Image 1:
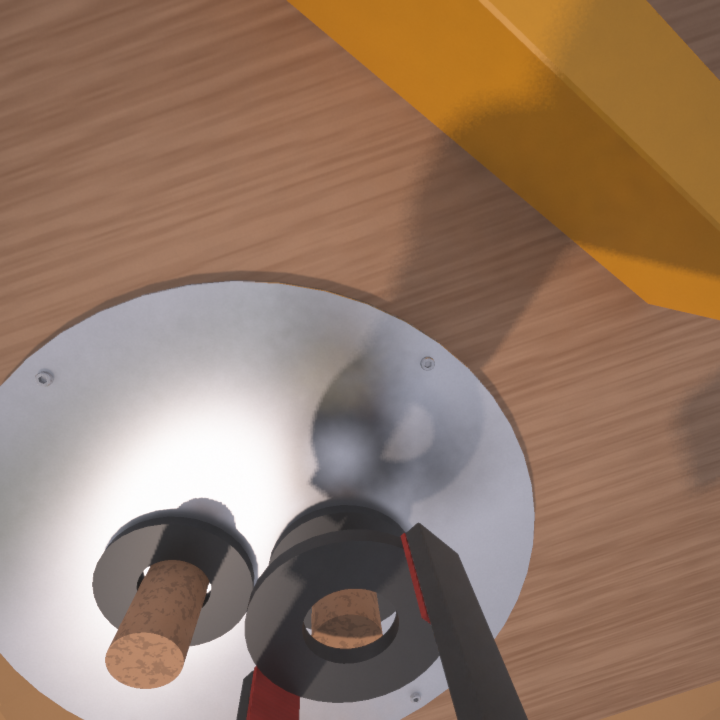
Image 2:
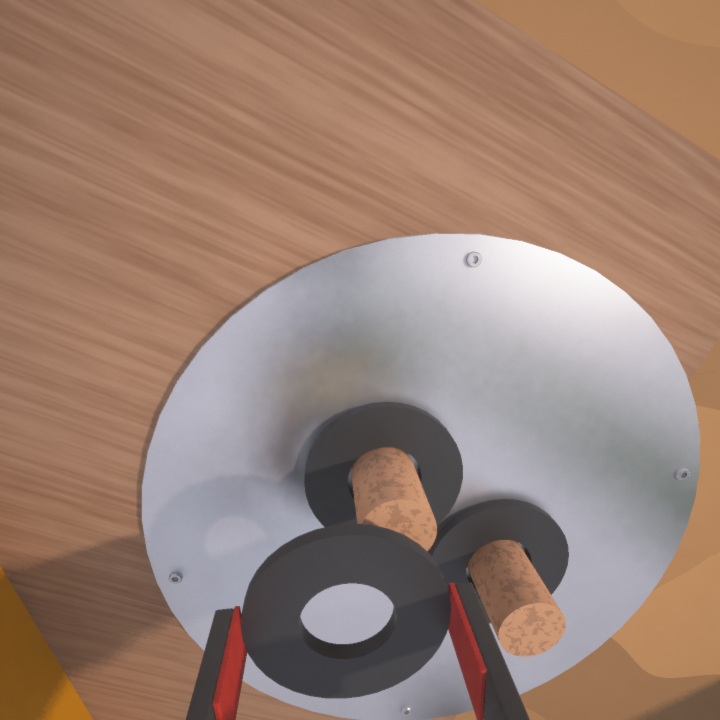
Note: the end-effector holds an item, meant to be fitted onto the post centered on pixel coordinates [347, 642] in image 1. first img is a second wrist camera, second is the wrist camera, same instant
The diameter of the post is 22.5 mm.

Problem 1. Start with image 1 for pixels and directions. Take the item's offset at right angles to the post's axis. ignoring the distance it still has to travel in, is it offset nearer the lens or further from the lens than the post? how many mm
nearer the lens, 22 mm
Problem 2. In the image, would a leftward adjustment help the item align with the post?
Yes
